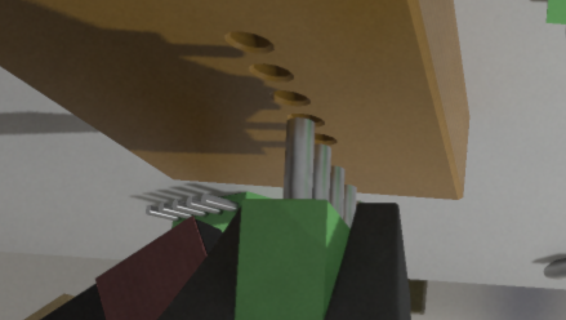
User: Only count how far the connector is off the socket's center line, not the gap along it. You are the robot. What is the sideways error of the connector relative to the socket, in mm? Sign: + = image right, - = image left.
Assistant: +6.5 mm
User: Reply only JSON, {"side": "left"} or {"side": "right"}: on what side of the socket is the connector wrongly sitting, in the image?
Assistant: {"side": "right"}
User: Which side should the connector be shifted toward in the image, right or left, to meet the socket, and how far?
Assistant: Left, 6.5 mm
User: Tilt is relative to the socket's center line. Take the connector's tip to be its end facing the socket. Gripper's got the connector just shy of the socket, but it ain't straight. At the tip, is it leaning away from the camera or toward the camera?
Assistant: Away
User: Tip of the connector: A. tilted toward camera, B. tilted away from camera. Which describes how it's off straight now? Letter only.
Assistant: B
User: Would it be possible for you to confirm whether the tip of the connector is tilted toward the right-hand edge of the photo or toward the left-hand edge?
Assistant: It is tilted toward the left-hand edge.
